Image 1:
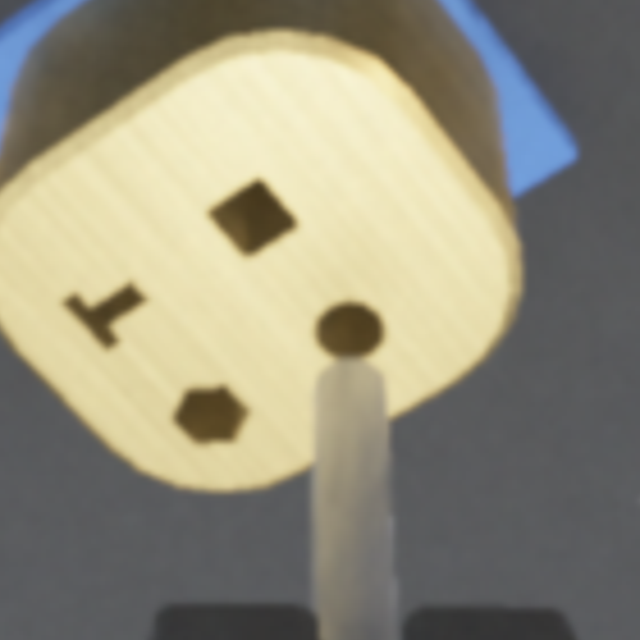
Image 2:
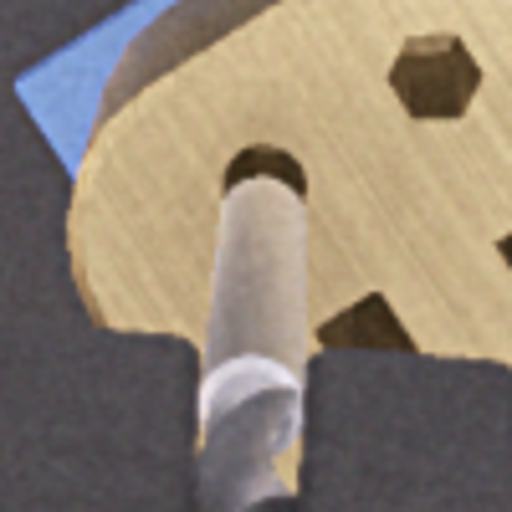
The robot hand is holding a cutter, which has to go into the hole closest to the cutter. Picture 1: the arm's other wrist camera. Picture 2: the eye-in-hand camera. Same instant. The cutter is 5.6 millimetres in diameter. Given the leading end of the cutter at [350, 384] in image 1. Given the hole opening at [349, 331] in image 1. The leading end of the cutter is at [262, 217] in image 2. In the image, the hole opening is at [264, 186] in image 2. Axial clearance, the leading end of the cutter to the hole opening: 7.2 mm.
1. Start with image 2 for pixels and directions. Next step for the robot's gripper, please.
It's lined up and straight, so slide it straight in.
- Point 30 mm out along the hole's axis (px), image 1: [353, 572]
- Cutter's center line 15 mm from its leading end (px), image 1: [352, 503]
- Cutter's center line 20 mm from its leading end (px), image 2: [256, 320]
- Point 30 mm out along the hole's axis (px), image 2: [255, 335]
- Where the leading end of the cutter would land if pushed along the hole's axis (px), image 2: [264, 185]
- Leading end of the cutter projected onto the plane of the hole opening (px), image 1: [349, 331]

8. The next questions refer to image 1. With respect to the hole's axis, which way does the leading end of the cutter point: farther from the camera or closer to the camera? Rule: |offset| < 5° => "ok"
ok

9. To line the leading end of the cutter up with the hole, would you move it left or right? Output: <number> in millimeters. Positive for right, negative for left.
0.0
